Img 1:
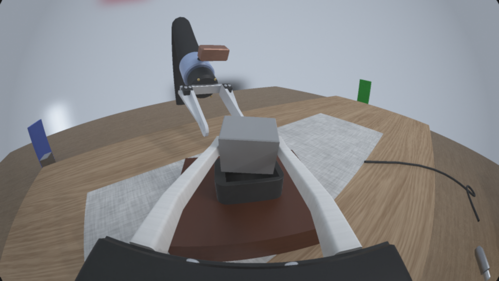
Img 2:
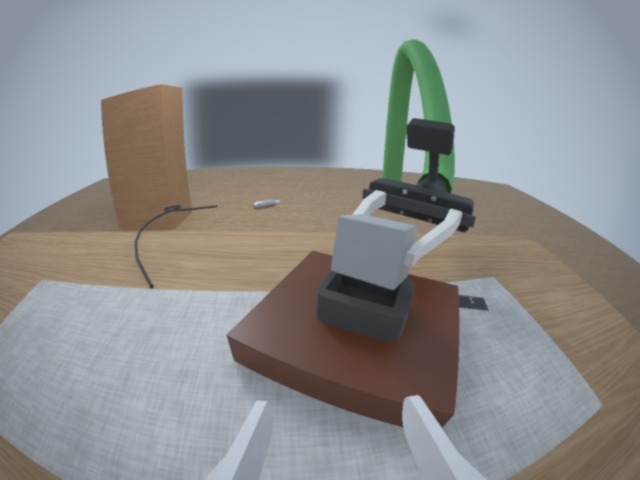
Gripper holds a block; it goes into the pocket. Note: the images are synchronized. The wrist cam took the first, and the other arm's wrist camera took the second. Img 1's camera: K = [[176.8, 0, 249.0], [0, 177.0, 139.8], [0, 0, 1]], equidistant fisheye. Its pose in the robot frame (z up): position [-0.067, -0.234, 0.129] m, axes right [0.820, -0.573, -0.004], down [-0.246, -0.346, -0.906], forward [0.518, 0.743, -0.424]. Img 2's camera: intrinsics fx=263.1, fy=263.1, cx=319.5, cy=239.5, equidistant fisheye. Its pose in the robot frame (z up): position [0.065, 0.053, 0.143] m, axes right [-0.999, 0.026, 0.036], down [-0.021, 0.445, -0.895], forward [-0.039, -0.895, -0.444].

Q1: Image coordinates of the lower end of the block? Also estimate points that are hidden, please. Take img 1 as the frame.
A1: x=247, y=160

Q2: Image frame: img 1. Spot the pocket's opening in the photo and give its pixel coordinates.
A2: x=250, y=168

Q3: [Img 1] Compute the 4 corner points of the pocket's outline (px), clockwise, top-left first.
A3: x=224, y=160, x=269, y=156, x=279, y=176, x=225, y=182

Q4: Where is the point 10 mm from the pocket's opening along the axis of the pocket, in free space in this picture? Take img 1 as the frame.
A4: x=249, y=160

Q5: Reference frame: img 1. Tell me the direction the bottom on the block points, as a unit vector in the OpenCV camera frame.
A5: [-0.05, 0.78, 0.63]

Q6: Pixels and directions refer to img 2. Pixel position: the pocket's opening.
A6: x=365, y=284

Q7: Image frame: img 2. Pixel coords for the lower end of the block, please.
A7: x=370, y=274

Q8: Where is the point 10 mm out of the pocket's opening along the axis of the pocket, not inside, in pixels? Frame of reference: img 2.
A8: x=367, y=273

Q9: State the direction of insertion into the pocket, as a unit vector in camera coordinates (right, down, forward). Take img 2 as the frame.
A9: [-0.04, 0.90, 0.44]

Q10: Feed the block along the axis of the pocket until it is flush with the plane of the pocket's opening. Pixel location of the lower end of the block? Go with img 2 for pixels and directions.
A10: x=368, y=285

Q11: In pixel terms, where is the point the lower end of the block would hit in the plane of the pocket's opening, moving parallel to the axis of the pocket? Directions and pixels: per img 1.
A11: x=247, y=168

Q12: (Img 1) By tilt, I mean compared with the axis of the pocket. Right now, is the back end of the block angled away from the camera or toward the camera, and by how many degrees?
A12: Toward the camera, 14 degrees

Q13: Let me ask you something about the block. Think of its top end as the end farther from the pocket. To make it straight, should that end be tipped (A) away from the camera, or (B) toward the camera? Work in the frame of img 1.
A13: A

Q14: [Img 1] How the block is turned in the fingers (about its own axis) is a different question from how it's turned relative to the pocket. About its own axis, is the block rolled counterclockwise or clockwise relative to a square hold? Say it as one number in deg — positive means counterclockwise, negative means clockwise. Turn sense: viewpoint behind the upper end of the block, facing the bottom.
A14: 0

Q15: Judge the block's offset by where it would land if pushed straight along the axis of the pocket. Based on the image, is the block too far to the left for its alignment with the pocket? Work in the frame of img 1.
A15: Yes

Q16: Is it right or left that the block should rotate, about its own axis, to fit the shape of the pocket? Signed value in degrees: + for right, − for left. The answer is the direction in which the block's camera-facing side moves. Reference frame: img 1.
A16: +10

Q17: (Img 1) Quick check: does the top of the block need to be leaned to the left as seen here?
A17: Yes.
